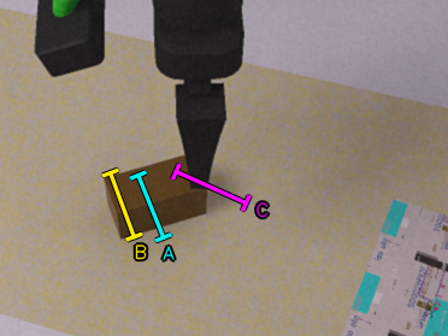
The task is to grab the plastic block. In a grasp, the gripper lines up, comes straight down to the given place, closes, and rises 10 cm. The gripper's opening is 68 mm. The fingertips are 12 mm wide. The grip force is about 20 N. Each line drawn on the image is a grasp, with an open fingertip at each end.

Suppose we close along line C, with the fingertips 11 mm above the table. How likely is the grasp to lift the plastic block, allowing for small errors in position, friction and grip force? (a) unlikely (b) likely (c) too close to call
a
